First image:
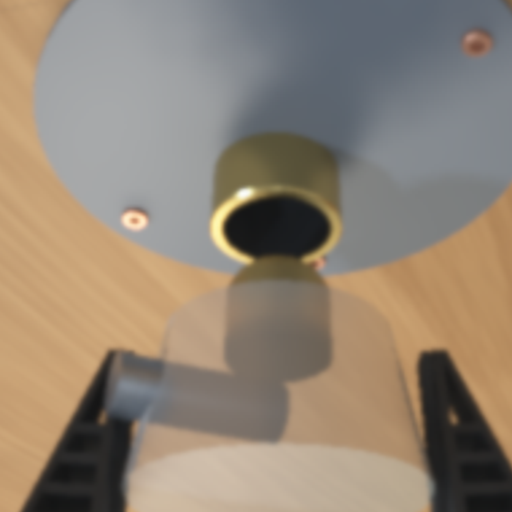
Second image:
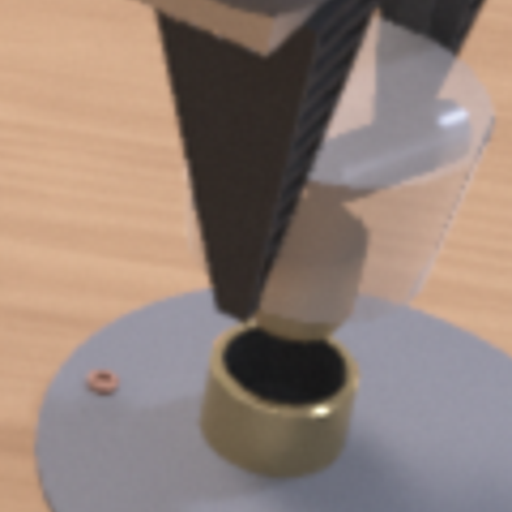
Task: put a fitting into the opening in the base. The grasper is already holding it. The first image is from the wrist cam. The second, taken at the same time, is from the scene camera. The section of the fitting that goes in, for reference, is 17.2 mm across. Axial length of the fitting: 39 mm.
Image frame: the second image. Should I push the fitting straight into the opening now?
Yes. It's lined up and straight, so slide it straight in.
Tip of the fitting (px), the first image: (278, 280)
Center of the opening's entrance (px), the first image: (276, 230)
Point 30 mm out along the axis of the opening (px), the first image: (276, 384)
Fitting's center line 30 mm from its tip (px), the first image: (278, 447)
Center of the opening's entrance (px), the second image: (285, 364)
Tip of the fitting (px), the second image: (295, 310)
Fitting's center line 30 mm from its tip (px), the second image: (328, 144)
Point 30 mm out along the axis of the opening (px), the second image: (317, 203)
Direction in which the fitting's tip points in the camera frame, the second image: [-0.13, 0.74, 0.66]
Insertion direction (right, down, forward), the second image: [-0.13, 0.74, 0.66]
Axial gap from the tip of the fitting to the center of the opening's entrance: 11 mm
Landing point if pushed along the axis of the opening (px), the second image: (284, 365)
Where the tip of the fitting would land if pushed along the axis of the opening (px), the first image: (278, 230)
